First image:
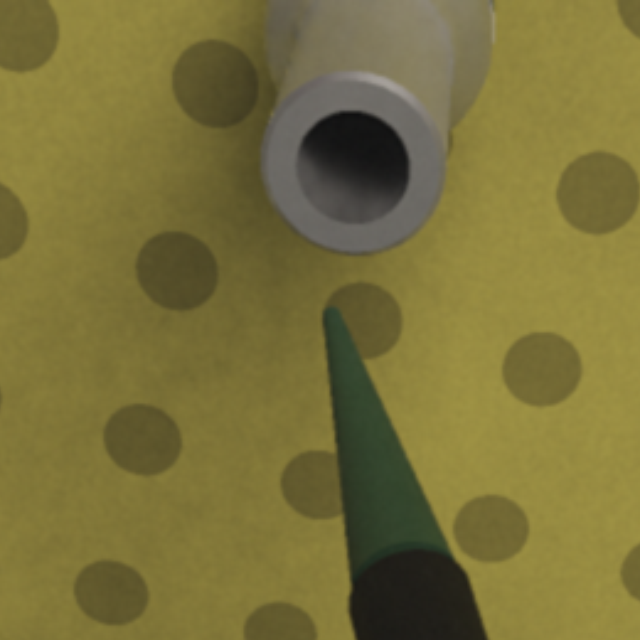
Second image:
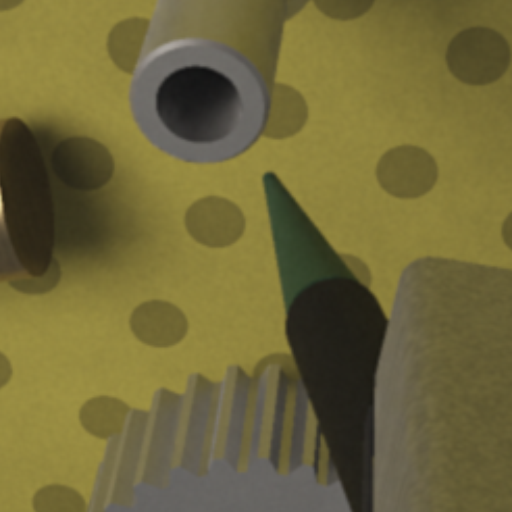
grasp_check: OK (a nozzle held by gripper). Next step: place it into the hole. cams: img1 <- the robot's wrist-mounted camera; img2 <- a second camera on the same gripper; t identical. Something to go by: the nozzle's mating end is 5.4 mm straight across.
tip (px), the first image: x=331, y=314
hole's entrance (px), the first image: x=353, y=168
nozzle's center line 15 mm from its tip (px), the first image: x=374, y=470
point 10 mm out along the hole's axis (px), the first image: x=342, y=223
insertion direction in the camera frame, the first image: [0.00, -0.54, 0.84]
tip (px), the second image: x=269, y=178
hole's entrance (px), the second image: x=199, y=105
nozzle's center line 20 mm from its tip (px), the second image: x=318, y=287
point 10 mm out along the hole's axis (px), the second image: x=183, y=169
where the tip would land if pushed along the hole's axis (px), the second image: x=276, y=132
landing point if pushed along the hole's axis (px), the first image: x=339, y=271
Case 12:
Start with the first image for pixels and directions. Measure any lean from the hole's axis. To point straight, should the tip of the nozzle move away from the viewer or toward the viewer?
away
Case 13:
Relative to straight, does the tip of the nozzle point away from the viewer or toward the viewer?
toward
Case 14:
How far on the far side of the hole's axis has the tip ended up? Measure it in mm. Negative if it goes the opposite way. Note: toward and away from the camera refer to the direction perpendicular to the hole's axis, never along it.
+6
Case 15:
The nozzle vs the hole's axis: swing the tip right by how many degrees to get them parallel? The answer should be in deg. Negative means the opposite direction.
+14.0
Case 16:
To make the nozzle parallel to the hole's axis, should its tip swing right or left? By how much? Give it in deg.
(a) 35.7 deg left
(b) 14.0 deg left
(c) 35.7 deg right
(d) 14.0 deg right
d
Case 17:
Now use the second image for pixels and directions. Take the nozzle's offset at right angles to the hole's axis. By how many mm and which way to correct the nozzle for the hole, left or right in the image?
6 mm left
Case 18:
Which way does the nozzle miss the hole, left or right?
right
